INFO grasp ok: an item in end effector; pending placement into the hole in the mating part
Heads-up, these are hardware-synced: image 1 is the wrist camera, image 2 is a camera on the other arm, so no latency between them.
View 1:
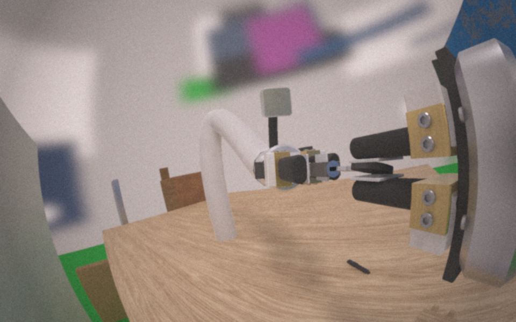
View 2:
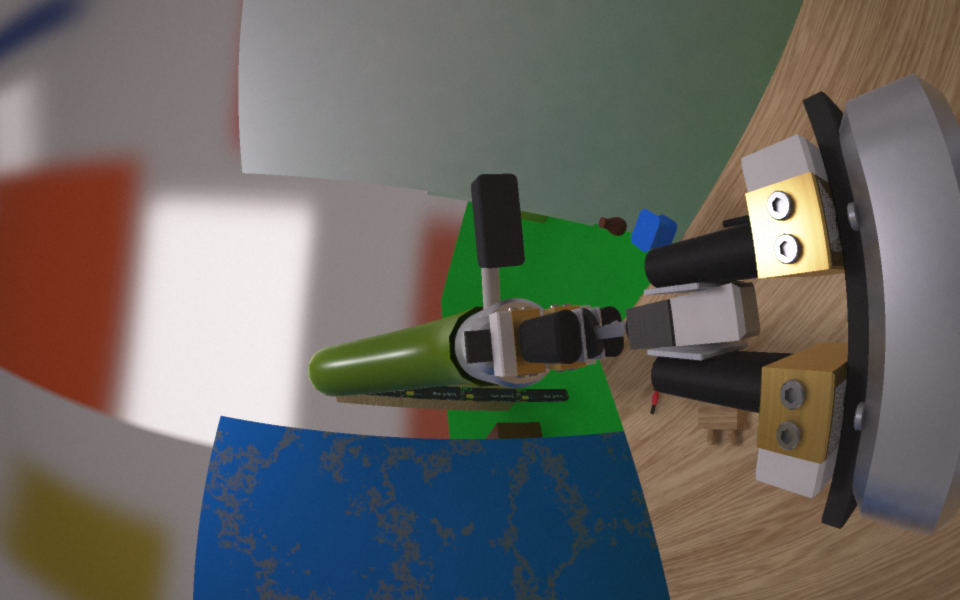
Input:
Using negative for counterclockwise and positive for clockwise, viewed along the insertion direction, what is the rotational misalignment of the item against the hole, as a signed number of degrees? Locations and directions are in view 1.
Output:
+13.5°
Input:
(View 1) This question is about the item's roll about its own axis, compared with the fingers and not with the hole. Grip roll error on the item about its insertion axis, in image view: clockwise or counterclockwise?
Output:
clockwise
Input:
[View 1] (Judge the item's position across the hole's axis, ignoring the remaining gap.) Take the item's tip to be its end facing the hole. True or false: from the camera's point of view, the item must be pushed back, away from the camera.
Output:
True
